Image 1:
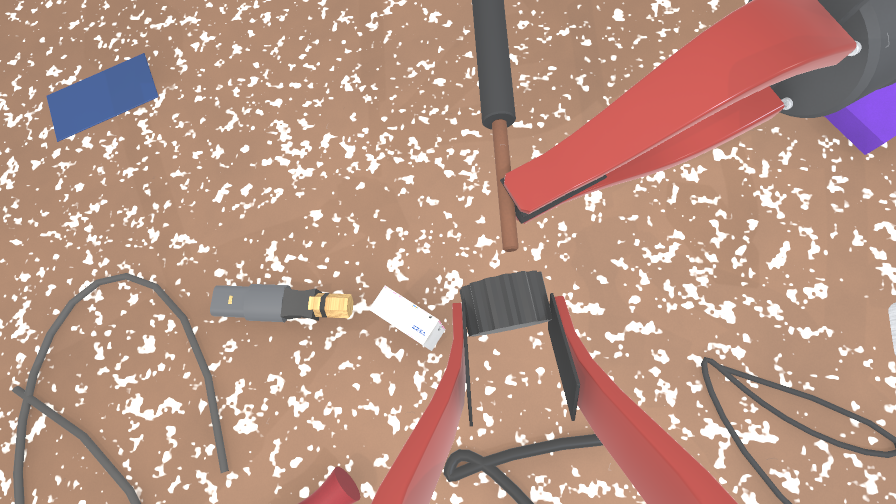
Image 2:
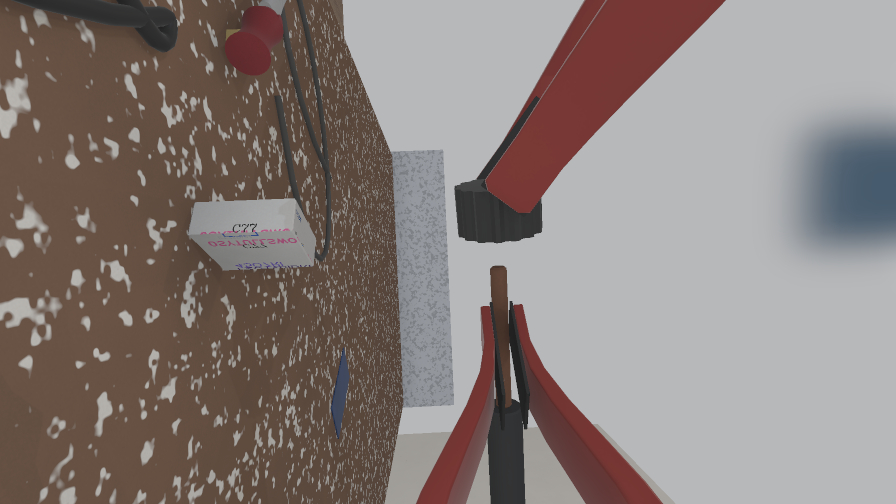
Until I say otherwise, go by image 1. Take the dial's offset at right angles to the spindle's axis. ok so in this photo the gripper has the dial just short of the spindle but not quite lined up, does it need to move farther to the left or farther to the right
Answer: farther to the right
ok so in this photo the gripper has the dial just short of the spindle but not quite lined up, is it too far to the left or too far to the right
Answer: too far to the left
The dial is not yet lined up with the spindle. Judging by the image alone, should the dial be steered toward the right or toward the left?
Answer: Toward the right
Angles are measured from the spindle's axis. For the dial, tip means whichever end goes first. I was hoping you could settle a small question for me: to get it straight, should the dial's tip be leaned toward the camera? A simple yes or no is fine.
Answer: No
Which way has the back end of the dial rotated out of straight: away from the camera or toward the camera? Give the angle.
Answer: Away from the camera, 3°
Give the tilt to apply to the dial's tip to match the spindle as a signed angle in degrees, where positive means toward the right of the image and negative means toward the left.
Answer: +7°
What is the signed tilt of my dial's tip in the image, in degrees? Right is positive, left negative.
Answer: -7°
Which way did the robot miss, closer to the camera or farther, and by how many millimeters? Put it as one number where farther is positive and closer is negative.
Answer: -2.0 mm
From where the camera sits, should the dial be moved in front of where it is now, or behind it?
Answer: behind
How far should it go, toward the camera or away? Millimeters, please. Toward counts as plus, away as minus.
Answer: -2.0 mm
